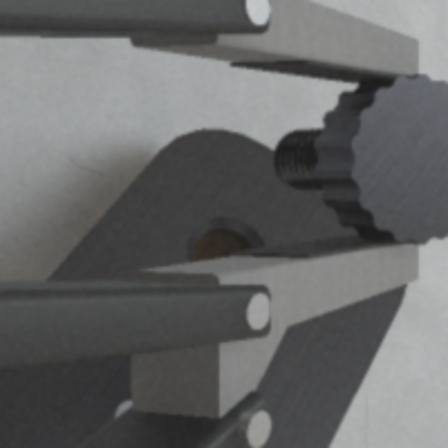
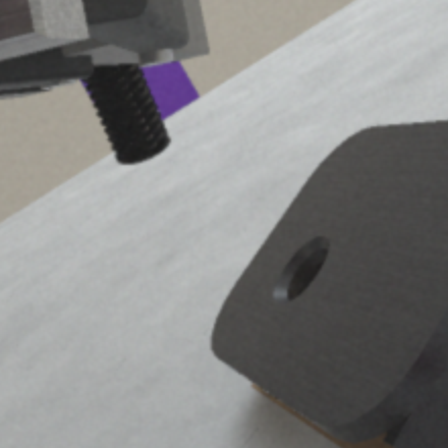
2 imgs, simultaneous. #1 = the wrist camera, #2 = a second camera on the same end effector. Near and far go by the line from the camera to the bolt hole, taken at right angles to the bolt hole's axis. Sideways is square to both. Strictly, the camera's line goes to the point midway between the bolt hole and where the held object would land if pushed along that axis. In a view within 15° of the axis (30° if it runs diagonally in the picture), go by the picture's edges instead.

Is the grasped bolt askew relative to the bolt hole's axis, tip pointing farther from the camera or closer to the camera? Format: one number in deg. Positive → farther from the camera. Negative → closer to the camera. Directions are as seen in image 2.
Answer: 13
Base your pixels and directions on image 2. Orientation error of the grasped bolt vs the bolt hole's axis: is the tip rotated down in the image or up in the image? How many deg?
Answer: down, 26 degrees
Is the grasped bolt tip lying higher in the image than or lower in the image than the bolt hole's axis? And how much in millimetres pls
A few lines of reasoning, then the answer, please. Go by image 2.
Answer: Tip at x=144, y=151, bolt hole at x=301, y=269
Gap along the axis ≈ 43.3 mm
Pushed straight in, it lands at x=299, y=275
Its miss has a component of 5.8 px down in the image
Scale that way ≈ 4.73 px/mm
Offset = 5.8 / 4.73 = 1.2 mm
Answer: lower, 1.2 mm
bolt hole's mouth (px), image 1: x=228, y=252
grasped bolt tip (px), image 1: x=299, y=159
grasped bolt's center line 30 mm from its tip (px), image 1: x=398, y=159
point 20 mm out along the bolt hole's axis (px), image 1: x=262, y=213
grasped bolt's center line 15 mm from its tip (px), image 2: x=117, y=85
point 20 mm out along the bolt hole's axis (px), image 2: x=232, y=214
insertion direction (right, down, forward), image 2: [0.72, 0.65, 0.26]
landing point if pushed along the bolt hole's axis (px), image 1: x=220, y=251
